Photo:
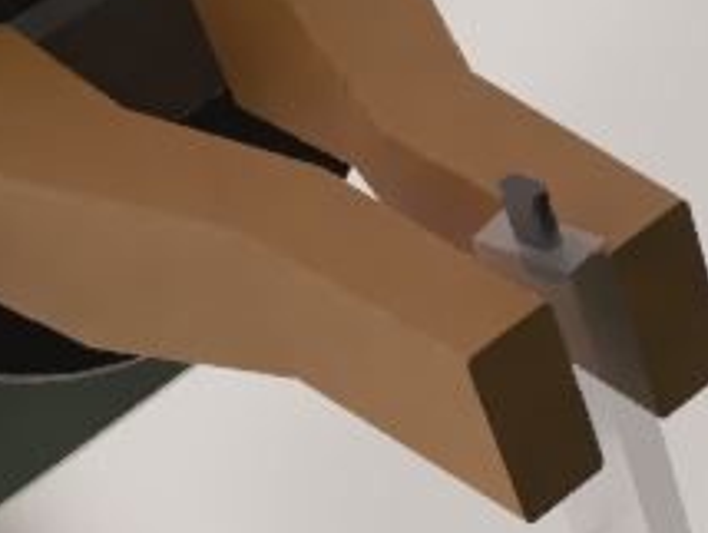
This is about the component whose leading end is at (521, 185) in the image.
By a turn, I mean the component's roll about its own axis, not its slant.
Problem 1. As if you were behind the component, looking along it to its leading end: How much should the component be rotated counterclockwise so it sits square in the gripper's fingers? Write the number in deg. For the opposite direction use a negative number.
+9.5
